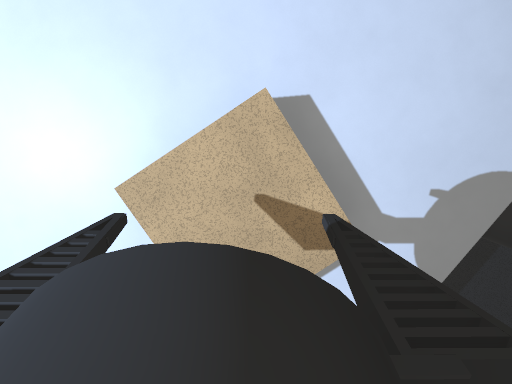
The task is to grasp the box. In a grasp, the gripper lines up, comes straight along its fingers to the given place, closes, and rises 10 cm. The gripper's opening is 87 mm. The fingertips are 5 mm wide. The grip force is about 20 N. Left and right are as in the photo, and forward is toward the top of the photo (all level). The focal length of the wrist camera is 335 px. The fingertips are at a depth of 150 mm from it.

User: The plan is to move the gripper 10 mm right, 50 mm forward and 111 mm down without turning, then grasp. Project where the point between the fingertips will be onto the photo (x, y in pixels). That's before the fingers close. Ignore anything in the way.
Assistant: [248, 122]

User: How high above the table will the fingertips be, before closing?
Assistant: 23 mm

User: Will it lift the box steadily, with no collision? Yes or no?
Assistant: No

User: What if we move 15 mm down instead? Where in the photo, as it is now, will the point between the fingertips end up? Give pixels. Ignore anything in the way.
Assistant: [227, 211]

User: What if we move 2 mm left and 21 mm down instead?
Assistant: [224, 209]
